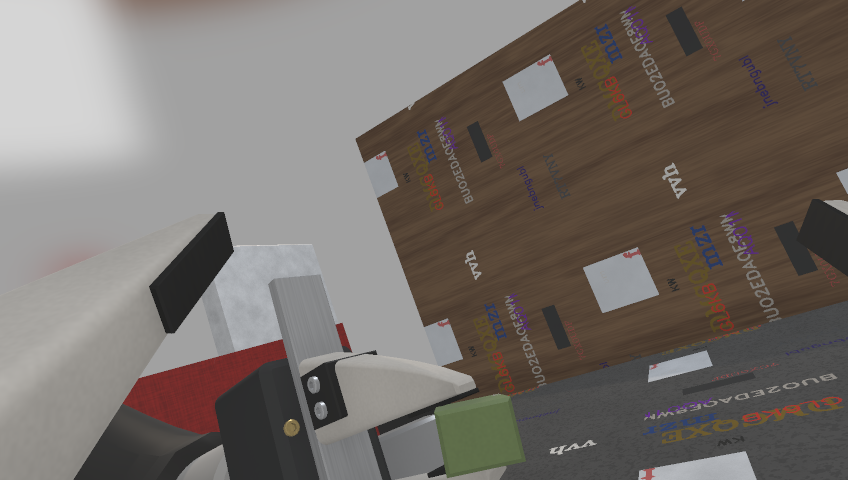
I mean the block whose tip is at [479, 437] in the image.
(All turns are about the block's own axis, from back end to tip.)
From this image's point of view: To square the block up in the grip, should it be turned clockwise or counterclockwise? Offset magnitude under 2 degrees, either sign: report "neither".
counterclockwise
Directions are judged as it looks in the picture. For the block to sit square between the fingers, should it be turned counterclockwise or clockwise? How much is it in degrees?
counterclockwise, 9 degrees
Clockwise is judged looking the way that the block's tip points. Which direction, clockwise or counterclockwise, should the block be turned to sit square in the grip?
clockwise
